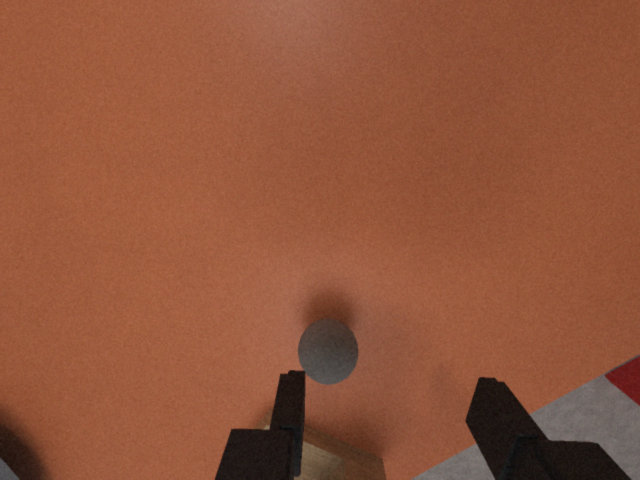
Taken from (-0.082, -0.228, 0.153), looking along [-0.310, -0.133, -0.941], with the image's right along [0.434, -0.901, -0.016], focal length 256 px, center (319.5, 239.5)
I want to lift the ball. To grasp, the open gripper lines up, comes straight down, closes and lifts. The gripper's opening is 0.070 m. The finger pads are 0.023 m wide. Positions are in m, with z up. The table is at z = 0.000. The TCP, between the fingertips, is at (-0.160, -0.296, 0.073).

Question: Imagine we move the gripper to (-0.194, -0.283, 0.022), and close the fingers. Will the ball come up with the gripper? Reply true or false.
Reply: true

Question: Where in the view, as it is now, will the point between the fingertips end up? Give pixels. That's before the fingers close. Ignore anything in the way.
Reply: (324, 353)

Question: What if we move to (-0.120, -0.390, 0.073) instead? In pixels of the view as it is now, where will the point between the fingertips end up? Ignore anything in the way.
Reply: (626, 409)

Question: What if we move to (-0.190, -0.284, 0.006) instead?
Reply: (328, 331)

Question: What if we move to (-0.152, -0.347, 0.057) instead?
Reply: (478, 392)

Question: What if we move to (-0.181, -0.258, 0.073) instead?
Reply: (285, 400)

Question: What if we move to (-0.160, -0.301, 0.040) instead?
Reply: (382, 345)
